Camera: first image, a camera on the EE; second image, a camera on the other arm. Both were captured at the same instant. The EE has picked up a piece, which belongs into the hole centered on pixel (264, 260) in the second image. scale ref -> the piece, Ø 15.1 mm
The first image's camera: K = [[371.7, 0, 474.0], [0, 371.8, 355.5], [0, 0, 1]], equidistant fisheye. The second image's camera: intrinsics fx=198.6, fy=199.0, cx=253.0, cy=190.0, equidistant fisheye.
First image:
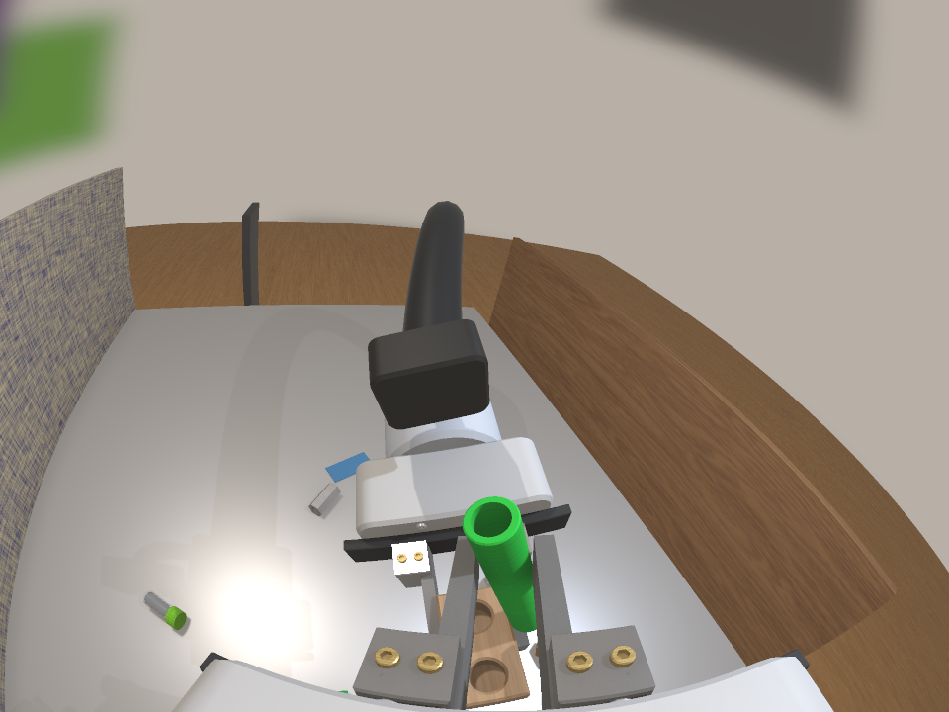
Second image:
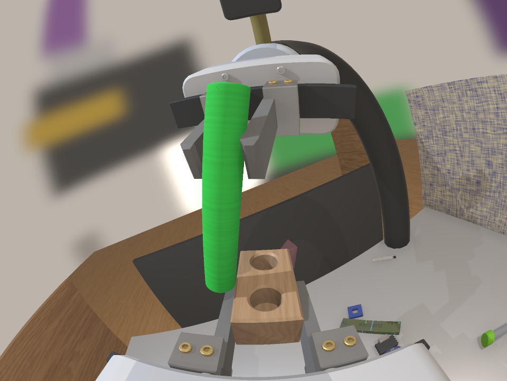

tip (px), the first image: (526, 616)
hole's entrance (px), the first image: (486, 675)
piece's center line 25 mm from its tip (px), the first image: (519, 598)
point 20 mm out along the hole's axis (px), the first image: (485, 668)
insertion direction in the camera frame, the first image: [0.06, 0.84, 0.54]
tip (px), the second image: (220, 281)
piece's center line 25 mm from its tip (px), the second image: (220, 240)
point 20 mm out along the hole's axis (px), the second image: (263, 231)
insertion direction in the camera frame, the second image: [0.06, 0.95, 0.30]
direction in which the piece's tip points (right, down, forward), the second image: [-0.09, 0.94, 0.33]
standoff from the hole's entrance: 4.5 mm
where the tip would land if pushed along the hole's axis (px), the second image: (221, 287)
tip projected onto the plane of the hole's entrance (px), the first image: (526, 619)

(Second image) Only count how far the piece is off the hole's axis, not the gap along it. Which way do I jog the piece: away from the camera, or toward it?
away

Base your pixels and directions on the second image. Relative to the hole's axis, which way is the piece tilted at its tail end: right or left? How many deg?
8 deg right

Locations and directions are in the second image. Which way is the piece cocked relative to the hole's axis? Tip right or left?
left

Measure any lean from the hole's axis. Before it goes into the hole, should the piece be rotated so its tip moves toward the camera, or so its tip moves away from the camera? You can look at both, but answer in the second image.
It should be rotated so its tip moves toward the camera.

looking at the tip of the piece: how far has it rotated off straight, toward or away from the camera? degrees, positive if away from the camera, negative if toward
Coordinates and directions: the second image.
+3°

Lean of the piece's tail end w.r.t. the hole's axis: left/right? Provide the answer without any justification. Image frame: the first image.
left

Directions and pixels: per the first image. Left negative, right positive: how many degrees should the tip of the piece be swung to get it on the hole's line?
-9°
